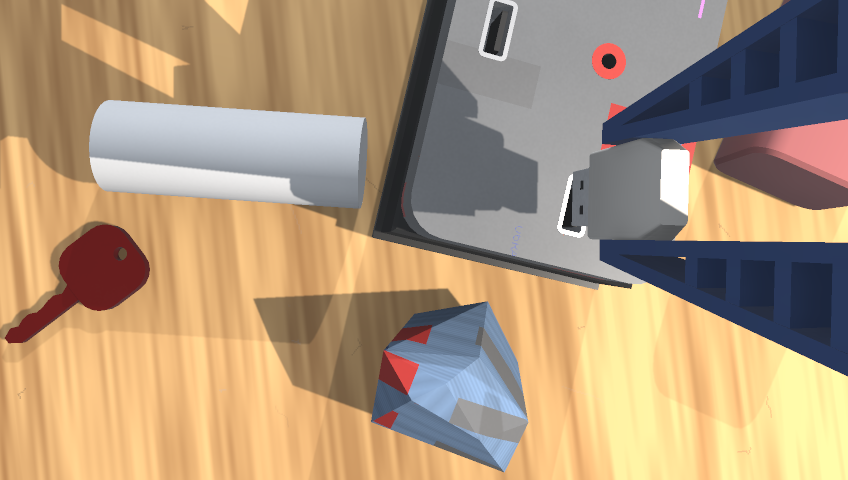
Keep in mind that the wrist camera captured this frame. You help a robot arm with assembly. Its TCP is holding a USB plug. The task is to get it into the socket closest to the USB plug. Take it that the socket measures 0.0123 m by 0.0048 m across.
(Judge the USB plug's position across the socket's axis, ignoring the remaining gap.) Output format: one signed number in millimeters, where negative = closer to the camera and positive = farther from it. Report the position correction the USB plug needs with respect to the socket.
3.0
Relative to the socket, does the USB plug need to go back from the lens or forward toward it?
Back from the lens, 3.0 mm.
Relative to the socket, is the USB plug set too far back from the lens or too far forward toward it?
Too far forward toward the lens, 3.0 mm.
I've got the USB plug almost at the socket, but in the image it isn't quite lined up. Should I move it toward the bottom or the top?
bottom
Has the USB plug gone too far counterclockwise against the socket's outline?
Yes
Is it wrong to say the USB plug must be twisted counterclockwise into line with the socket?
Yes
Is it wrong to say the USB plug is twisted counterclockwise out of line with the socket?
No
